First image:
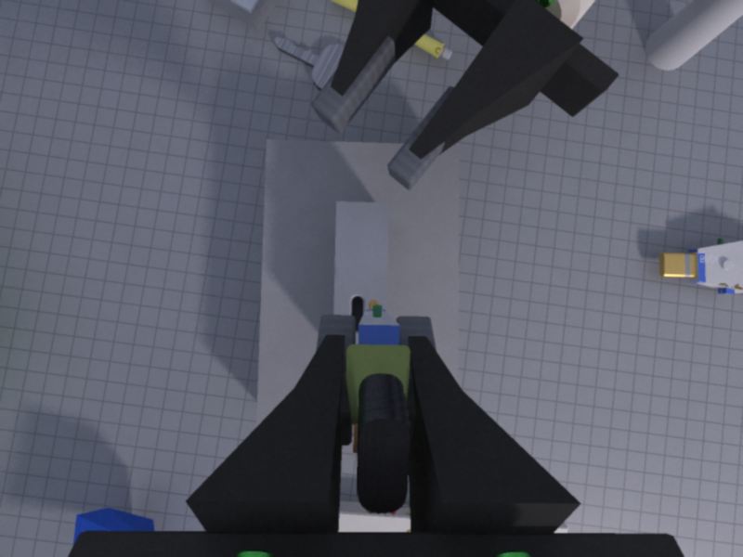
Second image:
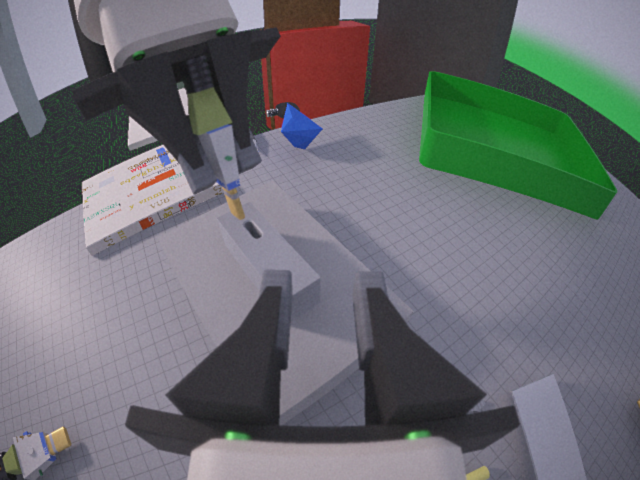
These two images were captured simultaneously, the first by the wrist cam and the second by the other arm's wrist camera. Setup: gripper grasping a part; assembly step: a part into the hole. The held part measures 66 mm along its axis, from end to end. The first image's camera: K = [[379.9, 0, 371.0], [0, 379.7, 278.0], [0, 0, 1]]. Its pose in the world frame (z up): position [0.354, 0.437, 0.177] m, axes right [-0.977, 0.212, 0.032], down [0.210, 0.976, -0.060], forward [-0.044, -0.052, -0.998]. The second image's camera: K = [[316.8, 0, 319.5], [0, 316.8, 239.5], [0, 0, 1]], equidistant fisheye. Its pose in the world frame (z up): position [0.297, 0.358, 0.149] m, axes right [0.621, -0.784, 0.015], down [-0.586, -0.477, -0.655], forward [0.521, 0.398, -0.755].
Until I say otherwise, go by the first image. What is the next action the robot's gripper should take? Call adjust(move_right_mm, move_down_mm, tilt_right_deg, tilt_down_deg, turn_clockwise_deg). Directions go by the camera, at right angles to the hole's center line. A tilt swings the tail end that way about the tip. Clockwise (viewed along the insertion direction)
adjust(-5.2, -0.4, 1, -18, 0)
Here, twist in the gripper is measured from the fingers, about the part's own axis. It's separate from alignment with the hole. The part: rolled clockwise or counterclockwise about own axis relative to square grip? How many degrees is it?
0 degrees
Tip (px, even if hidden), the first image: x=373, y=316
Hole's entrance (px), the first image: x=357, y=313
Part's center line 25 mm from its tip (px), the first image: x=375, y=349
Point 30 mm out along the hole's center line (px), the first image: x=356, y=317
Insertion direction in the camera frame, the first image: [-0.03, 0.06, 1.00]
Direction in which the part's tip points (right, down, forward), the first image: [-0.02, -0.24, 0.97]
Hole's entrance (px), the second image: x=252, y=229
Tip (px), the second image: x=238, y=215
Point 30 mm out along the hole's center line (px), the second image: x=242, y=177
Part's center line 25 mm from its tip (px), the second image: x=220, y=161
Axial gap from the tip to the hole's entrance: 11.9 mm
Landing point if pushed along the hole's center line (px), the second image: x=242, y=233
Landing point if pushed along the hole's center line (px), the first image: x=372, y=315
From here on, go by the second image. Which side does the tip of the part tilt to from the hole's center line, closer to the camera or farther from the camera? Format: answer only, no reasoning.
Closer
